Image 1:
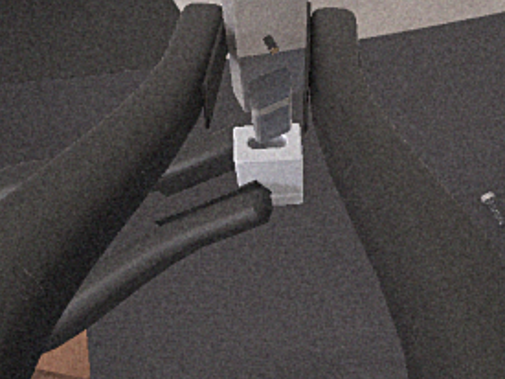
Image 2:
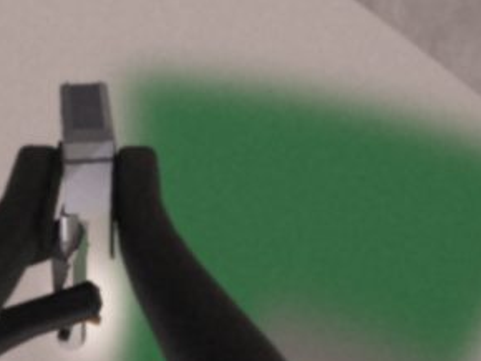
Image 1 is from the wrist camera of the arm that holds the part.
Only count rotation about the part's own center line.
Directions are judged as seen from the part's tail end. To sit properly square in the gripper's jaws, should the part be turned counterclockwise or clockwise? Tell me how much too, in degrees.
30 degrees clockwise
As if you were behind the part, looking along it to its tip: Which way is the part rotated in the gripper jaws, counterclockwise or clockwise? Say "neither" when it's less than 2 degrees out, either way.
Counterclockwise
